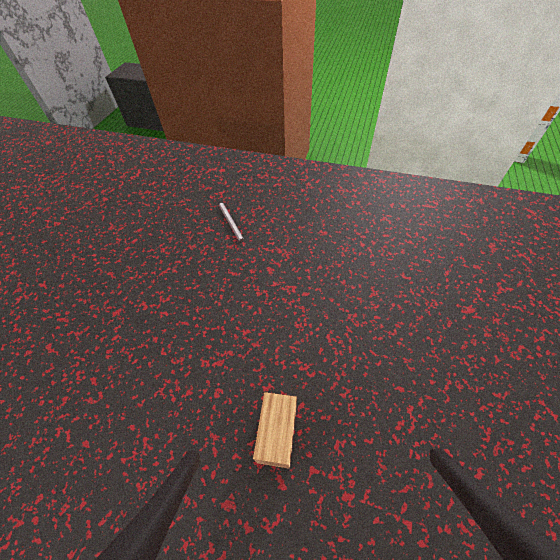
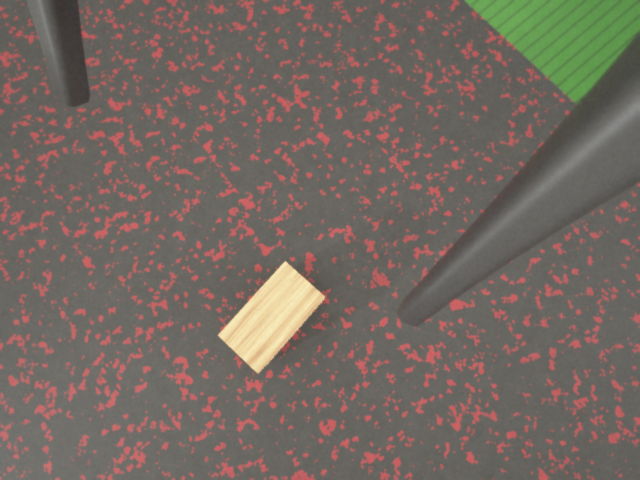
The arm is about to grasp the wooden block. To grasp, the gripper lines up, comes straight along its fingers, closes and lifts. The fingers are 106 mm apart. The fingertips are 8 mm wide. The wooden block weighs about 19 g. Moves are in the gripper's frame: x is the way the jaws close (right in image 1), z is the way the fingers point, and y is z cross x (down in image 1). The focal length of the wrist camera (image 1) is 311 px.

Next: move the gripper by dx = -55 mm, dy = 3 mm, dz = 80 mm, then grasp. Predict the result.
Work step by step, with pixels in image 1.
Open fingertips: (155, 399) and (301, 397)
Their height above the table: 29 mm
Way in: clear.
The fingers overlap it by 7 mm from their tips.
They meet a corner or a slope.
That's too steep for friction to hold.
Answer: It slips out of the fingers as they lift.
